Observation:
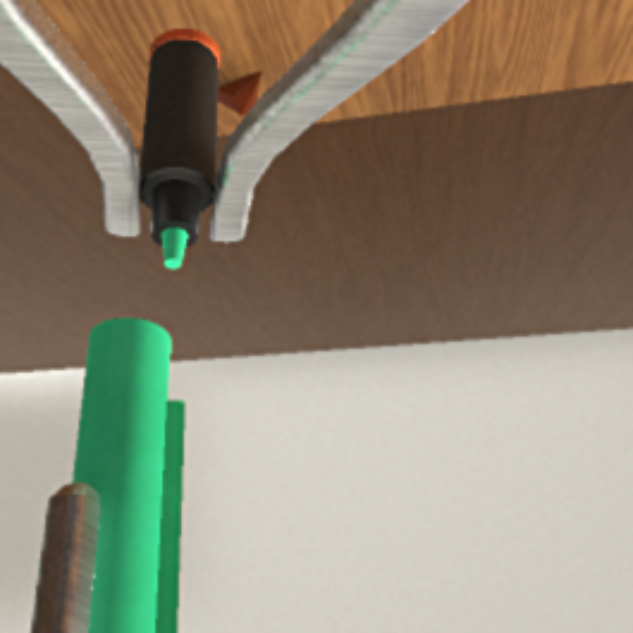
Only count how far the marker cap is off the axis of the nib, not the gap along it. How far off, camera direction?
2.1 mm too close to the camera.

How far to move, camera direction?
2.1 mm away from the camera.

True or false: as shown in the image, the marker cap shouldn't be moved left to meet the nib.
True

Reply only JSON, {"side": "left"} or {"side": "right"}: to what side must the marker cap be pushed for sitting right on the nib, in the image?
{"side": "right"}
